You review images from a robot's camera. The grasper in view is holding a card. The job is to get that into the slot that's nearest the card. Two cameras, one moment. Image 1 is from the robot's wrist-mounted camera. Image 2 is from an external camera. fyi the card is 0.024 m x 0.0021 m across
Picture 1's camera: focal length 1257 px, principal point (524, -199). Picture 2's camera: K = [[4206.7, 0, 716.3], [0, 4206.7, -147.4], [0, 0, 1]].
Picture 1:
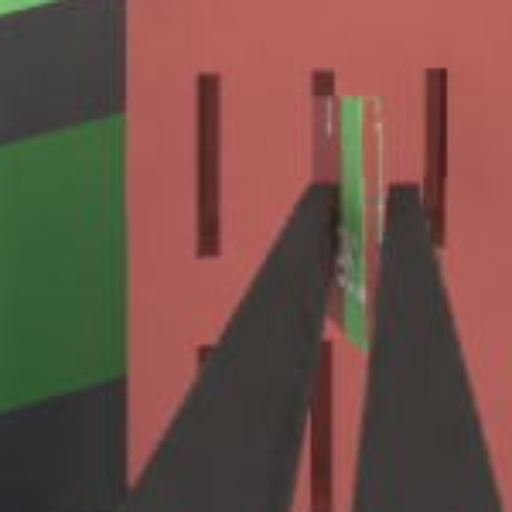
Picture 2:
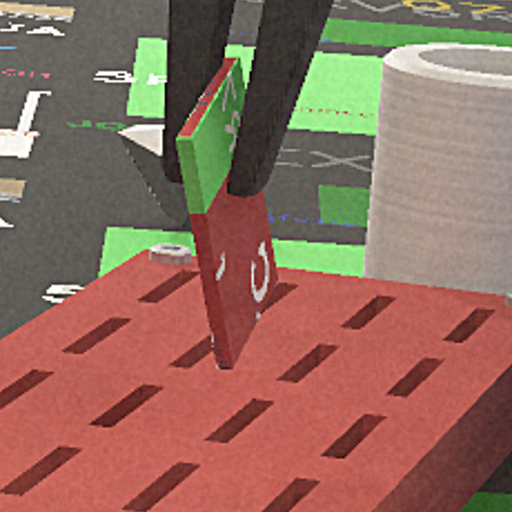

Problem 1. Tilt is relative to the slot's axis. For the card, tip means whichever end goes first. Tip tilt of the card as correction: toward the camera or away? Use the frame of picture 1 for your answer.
As correction, the tip should be tilted 18° toward the camera.

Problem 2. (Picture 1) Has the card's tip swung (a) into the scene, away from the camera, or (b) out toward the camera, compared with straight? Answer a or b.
a

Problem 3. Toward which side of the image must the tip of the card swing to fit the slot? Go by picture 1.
Right
